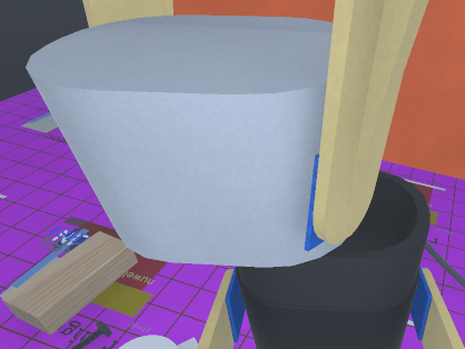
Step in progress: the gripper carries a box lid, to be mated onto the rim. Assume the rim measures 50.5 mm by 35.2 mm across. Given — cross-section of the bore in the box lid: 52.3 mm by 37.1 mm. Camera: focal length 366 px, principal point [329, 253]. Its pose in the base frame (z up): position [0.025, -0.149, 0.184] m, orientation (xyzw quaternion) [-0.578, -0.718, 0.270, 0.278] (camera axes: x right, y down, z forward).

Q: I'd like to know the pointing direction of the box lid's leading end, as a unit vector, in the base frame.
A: [-0.03, 0.08, -1.00]
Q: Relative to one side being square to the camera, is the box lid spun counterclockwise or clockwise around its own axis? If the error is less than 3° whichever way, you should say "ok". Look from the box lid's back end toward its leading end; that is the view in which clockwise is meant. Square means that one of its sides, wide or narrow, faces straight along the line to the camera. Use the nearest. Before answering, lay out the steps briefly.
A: Across its leading end, its midline runs from [128, 198] to [358, 209]
Square to the camera, that would run from [116, 225] to [352, 184]
So it's rolled about 21° clockwise
Answer: Clockwise
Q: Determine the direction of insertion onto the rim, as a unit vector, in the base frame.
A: [-0.03, 0.08, -1.00]
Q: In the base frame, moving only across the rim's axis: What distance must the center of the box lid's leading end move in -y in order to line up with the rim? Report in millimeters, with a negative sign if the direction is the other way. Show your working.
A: Move right ≈ 20.8 mm, along [-0.32, 0.94, 0.09]
Move away from the camera ≈ -0.8 mm, along [-0.95, -0.32, 0.00]
y: 20.8 × 0.94 + -0.8 × -0.32 = 19.8 mm
Answer: -19.8
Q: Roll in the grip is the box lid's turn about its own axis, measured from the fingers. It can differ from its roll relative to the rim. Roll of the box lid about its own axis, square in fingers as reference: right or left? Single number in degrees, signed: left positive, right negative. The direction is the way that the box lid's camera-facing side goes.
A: -32
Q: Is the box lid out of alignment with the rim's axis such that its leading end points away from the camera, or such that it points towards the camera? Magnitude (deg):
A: 0°
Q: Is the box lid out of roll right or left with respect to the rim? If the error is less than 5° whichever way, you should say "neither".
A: neither
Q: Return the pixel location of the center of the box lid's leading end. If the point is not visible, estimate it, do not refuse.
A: [241, 203]
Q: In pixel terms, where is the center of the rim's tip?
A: [327, 206]
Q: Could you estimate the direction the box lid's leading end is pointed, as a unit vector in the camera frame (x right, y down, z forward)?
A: [0.00, 0.70, 0.71]
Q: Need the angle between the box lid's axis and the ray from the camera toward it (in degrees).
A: 54°
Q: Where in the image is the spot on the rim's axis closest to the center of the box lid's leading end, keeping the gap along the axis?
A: [327, 198]
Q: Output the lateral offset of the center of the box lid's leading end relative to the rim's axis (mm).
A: 20.9 mm
